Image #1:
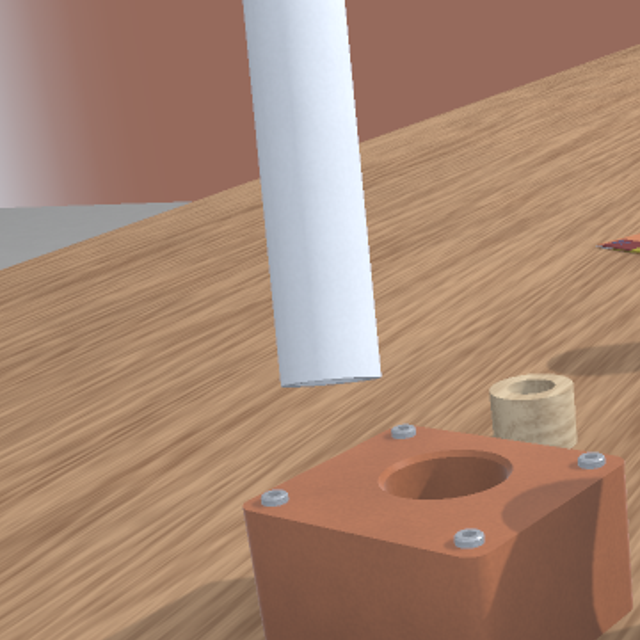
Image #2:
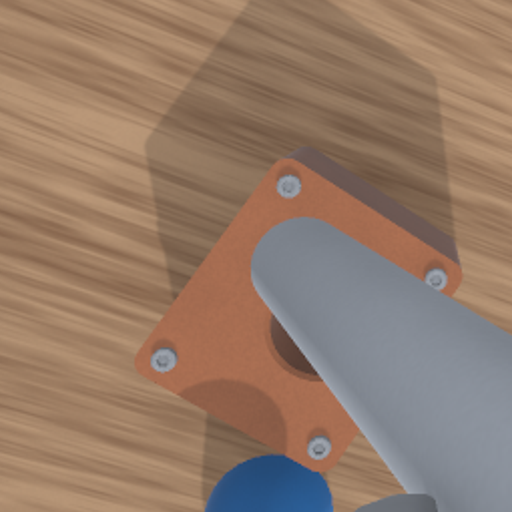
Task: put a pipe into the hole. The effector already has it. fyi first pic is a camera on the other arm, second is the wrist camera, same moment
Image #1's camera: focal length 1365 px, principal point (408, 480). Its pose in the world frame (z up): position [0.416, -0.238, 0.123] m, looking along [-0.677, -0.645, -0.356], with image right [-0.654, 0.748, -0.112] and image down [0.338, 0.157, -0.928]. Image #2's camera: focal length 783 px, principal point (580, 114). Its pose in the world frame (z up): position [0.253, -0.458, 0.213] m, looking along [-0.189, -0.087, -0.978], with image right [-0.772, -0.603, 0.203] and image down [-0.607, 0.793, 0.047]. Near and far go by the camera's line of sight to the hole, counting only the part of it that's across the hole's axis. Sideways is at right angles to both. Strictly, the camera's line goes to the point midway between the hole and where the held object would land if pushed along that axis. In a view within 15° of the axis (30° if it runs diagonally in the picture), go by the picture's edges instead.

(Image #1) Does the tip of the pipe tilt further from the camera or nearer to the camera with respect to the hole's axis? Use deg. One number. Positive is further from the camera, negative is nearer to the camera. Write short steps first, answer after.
If it were straight, the pipe would be seen about 74° from end-on
It's seen about 93° from end-on
Its tail end leans 93 - 74 = 19° further from the camera, so its tip points nearer to the camera
Answer: -19
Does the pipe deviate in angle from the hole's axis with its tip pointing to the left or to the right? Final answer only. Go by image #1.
Left
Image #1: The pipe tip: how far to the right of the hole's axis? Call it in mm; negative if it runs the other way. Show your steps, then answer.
Tip at (331, 382), hole at (445, 473)
Gap along the axis ≈ 20.8 mm
Pushed straight in, it lands at (345, 485)
Its miss has a component of 100.3 px to the left
Scale that way ≈ 5.24 px/mm
Offset = 100.3 / 5.24 = 19.1 mm
Answer: -19.1
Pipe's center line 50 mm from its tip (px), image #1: (304, 112)
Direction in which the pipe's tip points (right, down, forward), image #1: [0.10, 1.00, 0.02]
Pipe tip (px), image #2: (300, 263)
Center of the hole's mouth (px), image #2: (324, 325)
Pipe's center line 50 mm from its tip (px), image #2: (375, 331)
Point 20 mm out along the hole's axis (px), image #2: (313, 356)
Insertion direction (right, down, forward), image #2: [-0.20, -0.05, 0.98]
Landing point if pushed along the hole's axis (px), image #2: (314, 242)
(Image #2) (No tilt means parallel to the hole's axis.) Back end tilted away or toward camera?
toward
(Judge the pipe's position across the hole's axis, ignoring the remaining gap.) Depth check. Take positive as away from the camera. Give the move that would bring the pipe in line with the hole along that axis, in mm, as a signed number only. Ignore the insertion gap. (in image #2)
+16.3
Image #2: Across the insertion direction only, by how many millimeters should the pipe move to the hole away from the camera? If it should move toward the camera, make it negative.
+16.3 mm
